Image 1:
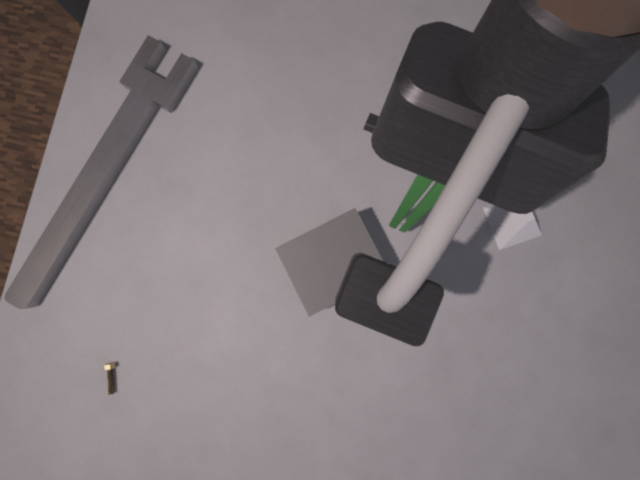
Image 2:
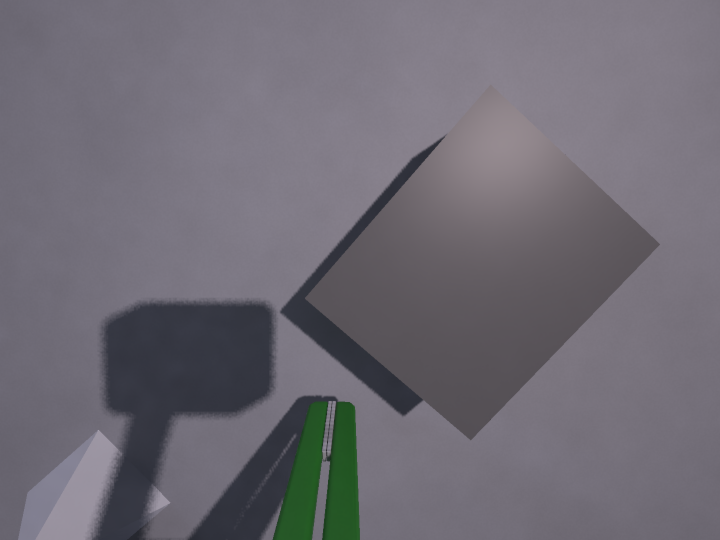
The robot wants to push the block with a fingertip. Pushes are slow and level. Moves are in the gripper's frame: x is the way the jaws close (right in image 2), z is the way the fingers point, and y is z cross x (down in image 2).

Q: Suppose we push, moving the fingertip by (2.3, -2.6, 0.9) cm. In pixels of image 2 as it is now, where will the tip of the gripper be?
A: (399, 328)

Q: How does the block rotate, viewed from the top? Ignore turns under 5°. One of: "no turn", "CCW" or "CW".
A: no turn

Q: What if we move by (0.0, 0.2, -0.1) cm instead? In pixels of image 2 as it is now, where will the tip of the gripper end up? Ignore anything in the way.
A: (332, 411)

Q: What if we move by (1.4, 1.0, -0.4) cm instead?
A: (373, 436)

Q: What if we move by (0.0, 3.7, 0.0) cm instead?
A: (335, 475)

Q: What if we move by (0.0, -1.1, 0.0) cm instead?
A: (331, 381)

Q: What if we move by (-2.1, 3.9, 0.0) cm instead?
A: (281, 478)

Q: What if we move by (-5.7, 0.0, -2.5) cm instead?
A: (118, 472)

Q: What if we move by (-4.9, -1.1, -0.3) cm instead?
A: (180, 385)
